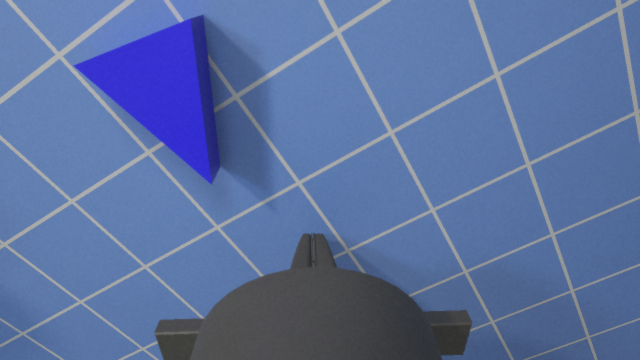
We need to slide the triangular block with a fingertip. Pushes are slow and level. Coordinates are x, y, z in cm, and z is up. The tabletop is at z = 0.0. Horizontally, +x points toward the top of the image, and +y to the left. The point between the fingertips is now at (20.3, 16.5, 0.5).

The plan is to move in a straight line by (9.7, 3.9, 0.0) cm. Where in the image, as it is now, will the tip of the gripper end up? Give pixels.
(195, 18)

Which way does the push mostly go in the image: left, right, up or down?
up

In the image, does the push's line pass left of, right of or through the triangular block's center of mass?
Right of it

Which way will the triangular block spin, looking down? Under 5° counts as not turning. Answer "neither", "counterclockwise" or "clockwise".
counterclockwise
